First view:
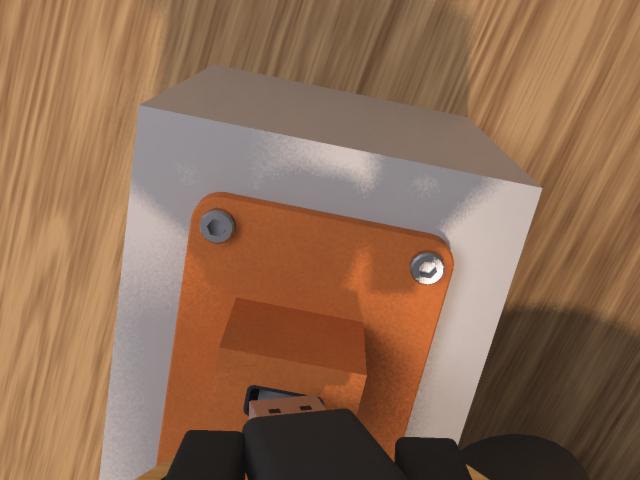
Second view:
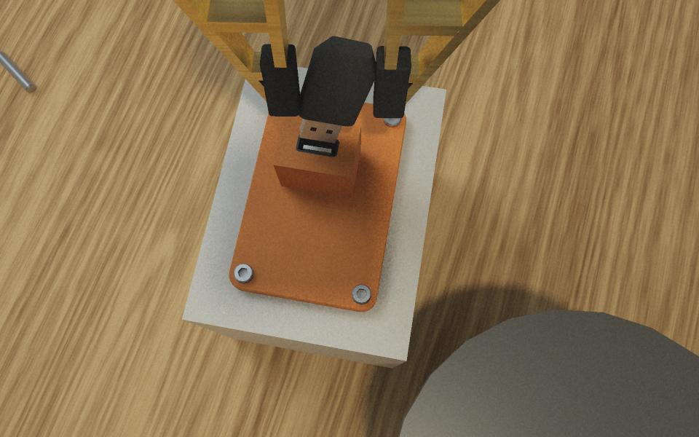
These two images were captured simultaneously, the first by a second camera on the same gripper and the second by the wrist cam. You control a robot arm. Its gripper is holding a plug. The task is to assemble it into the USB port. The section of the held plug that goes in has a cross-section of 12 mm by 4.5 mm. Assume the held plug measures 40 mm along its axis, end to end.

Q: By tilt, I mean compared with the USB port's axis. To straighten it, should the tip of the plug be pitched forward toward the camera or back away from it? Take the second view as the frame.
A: The tip should be pitched back away from the camera.

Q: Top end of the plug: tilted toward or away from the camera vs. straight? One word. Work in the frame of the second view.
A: away

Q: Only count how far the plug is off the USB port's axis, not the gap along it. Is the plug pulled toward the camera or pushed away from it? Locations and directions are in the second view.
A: pushed

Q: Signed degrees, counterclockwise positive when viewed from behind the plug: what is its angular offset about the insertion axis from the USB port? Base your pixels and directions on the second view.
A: +9

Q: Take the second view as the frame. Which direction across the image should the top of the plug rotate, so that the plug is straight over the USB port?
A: Left

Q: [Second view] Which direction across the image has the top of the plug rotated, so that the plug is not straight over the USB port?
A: Right
